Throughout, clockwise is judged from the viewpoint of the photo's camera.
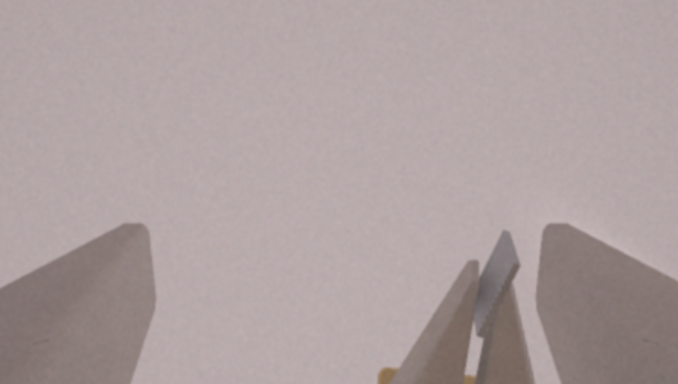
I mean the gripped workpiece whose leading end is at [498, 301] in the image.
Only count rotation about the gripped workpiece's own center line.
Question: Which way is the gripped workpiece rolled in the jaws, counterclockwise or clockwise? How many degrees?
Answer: clockwise, 18°
